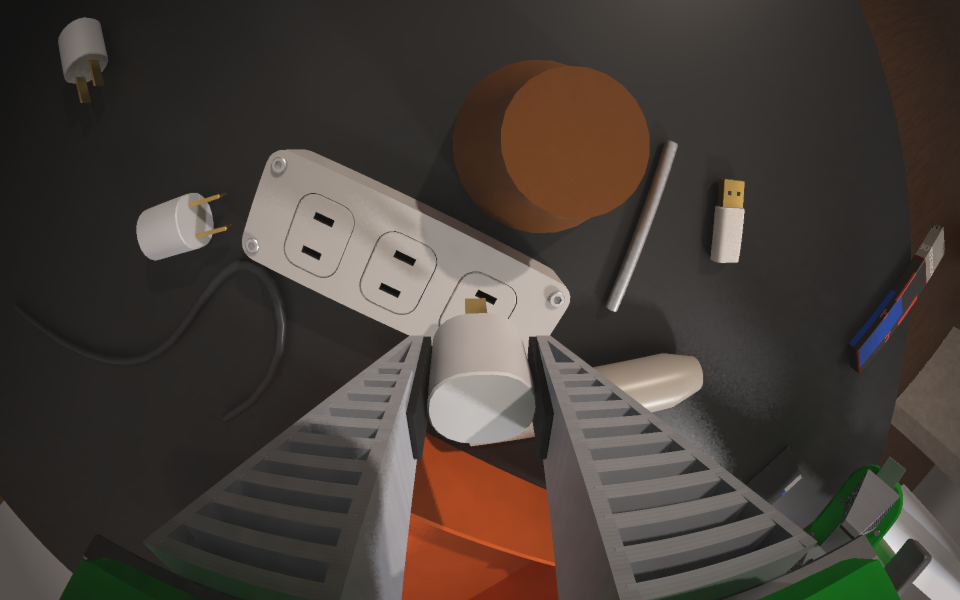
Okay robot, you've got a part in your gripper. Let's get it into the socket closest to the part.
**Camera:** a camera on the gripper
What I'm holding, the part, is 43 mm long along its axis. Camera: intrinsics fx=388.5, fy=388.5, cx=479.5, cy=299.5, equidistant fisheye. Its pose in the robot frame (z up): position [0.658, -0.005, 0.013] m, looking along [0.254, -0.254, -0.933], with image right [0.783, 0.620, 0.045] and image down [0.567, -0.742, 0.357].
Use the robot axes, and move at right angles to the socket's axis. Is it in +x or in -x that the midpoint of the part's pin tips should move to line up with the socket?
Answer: +x
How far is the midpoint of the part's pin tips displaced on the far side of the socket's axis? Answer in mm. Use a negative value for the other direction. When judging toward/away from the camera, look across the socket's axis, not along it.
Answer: -3.3
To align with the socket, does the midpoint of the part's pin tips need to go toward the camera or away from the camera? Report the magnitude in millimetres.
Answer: 3.3 mm away
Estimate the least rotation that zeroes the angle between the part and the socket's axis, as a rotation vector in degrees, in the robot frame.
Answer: [-5, -4, 0]
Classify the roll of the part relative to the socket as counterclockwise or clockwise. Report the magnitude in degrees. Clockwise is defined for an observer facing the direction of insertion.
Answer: 28° counterclockwise
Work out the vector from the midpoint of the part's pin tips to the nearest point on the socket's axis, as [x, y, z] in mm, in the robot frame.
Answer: [3.0, -1.8, 0.0]
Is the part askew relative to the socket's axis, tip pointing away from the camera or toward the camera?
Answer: toward
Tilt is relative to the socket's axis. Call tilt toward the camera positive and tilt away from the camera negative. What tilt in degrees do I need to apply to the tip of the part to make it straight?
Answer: -7°
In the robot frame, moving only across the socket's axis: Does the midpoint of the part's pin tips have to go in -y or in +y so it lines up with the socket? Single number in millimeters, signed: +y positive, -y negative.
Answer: -1.8
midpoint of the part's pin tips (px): (475, 317)
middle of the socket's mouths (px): (477, 312)
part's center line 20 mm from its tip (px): (477, 354)
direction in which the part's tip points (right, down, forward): [-0.05, -0.46, 0.89]
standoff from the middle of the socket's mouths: 12.0 mm
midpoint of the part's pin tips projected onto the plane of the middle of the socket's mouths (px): (473, 303)
